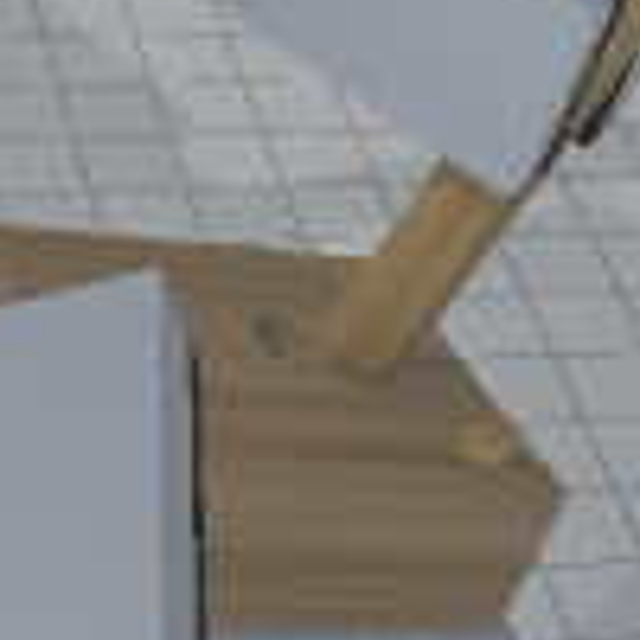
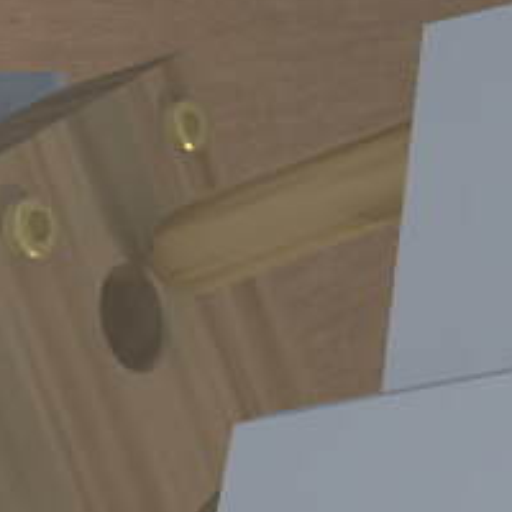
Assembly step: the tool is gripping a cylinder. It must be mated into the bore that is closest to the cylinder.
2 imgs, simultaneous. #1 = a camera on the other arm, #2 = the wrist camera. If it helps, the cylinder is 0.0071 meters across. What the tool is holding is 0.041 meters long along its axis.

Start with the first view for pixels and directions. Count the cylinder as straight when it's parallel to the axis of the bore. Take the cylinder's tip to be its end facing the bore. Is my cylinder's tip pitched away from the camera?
Yes.
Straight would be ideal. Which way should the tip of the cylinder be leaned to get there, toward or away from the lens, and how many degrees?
Toward the lens, 8°
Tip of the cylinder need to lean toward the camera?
Yes
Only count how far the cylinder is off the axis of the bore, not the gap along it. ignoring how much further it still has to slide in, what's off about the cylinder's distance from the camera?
it's too close
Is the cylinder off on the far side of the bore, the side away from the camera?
No
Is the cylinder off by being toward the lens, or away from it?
Toward the lens, 1.4 mm.
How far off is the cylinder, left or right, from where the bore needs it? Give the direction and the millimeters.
4.4 mm right
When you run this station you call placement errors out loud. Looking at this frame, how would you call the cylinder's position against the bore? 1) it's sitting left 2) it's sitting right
2
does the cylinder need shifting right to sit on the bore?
no
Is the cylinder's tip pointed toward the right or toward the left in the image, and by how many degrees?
Toward the left, 10°
